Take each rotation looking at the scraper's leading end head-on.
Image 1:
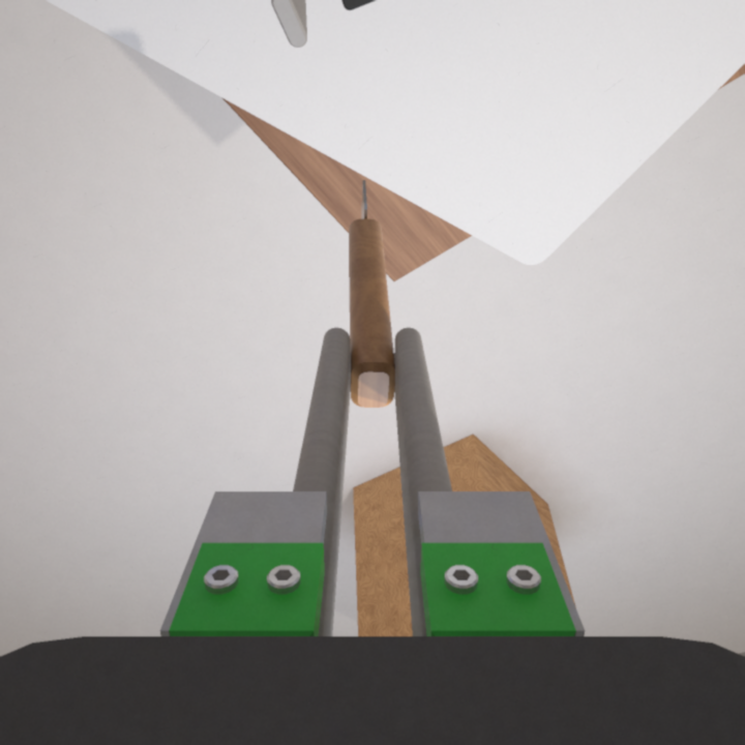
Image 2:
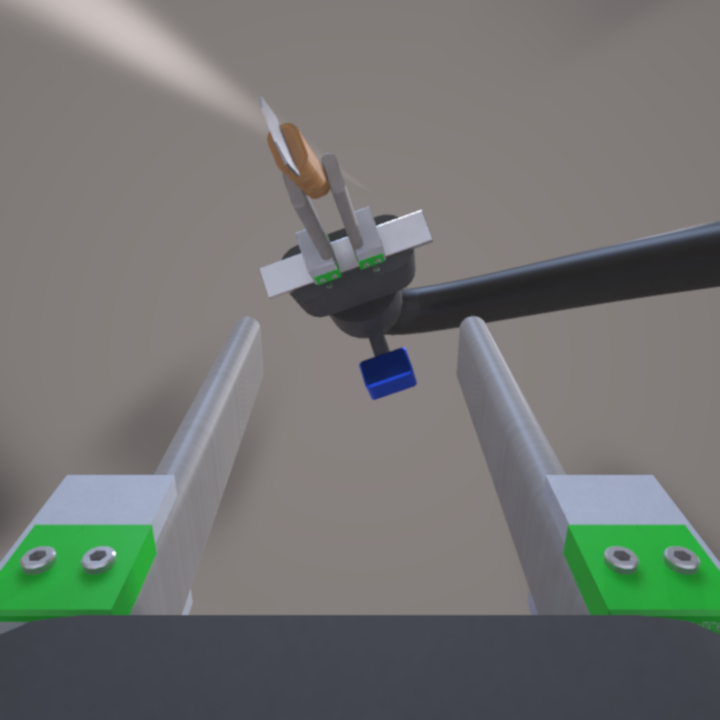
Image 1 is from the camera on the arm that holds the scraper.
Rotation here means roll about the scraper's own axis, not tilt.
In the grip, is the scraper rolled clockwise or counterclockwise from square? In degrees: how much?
Counterclockwise, 2°
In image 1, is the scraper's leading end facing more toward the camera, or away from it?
Away
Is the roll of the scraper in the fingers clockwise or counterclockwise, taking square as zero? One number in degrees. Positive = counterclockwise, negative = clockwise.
+2
